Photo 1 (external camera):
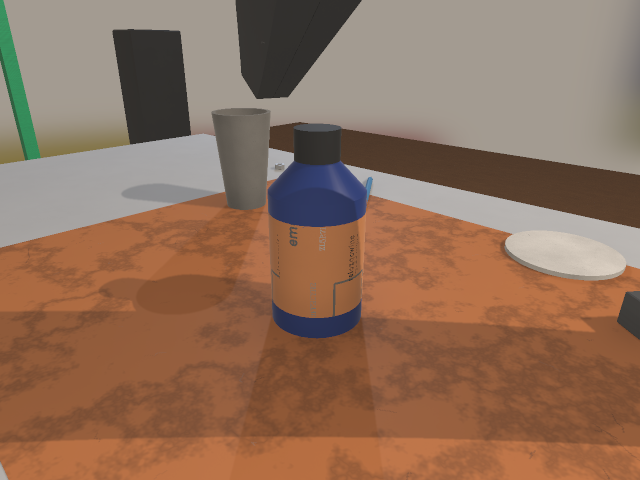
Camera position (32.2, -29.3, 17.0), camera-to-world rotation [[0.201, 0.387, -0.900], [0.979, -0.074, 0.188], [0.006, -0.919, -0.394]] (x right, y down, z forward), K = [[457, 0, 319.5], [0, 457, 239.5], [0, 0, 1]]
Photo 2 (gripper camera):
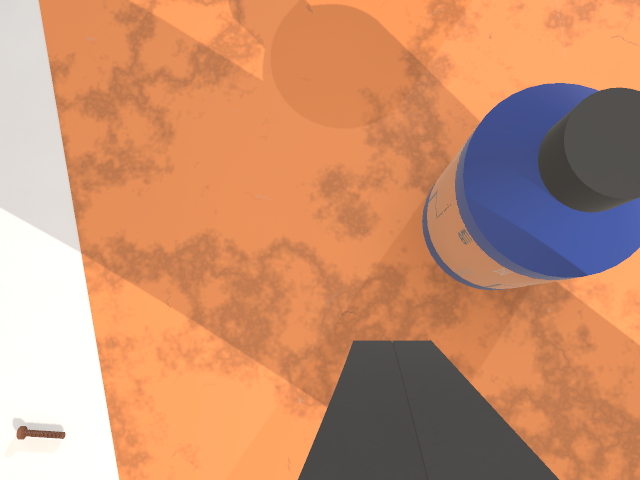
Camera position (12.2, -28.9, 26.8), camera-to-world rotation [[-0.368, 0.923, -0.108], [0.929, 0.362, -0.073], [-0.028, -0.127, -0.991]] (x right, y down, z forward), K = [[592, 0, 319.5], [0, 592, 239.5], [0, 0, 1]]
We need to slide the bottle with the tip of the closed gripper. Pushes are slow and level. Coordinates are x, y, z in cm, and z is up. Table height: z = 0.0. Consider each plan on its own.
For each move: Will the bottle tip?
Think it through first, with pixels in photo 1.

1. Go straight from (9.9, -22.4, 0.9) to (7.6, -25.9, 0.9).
Center of mass: (317, 243)
Path: (355, 333) to (293, 319)
The push is 0.9 cm up, and the edge of the base is 3.0 cm past the center of mass.
Tipping takes table friction over about 3.3, and most tables have less.
Answer: No.

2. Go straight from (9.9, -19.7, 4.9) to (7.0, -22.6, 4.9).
Center of mass: (317, 243)
Path: (402, 270) to (342, 254)
The push is 4.9 cm up, and the edge of the base is 3.0 cm past the center of mass.
Tipping takes table friction over about 0.6, and most tables have less.
Answer: No.
